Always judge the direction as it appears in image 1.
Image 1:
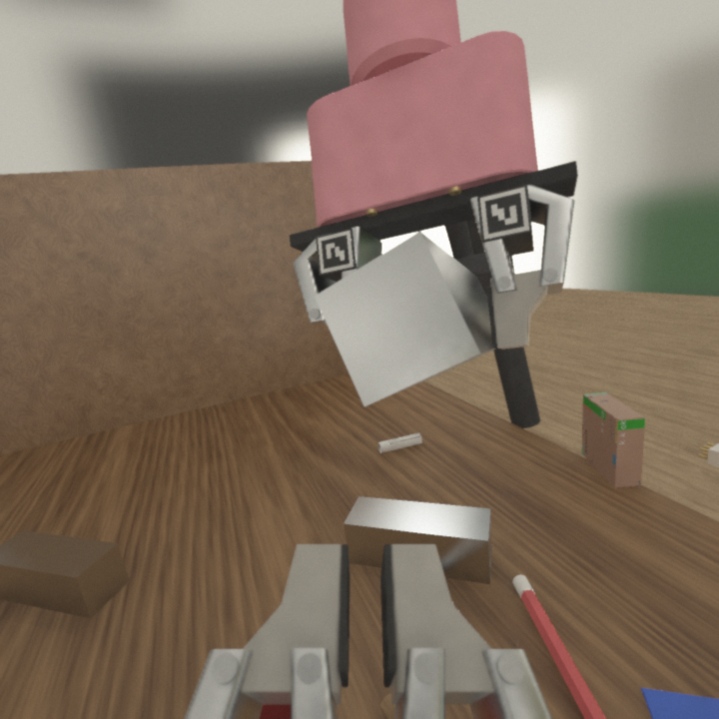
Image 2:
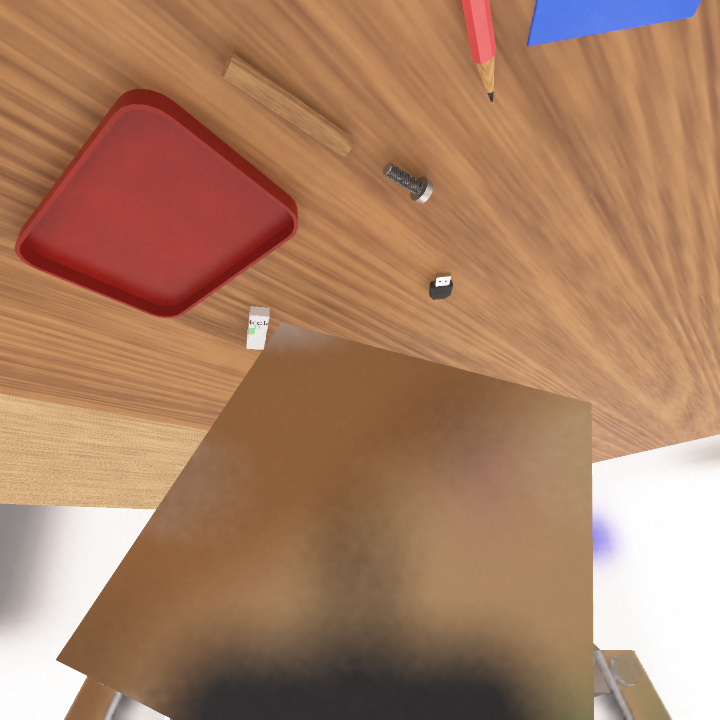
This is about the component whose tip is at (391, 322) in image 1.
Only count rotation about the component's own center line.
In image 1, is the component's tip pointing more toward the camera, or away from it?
toward
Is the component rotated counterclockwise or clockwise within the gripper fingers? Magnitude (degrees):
19° counterclockwise
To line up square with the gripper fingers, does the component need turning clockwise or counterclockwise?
clockwise
